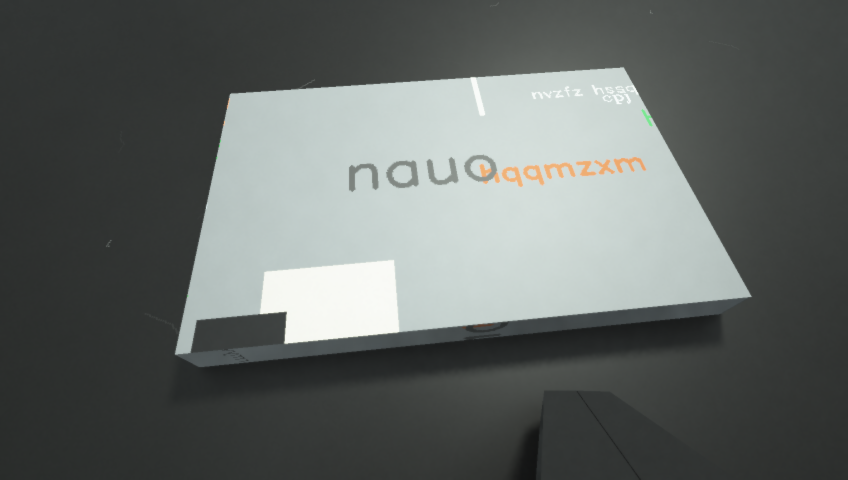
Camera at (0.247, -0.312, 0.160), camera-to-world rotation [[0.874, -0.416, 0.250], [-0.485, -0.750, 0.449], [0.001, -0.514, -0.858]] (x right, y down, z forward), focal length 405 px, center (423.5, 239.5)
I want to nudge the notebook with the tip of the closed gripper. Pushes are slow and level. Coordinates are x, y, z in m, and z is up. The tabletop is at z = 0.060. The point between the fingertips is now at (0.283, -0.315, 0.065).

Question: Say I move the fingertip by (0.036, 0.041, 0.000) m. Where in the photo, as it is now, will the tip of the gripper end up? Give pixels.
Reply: (576, 203)

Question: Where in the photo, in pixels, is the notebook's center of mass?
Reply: (448, 191)

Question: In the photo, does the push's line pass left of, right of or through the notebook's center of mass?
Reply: Right of it

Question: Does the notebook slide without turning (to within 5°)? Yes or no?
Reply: No

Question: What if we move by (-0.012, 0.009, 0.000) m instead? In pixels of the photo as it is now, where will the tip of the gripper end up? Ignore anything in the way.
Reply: (506, 393)

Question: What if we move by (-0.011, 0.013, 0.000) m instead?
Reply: (497, 371)
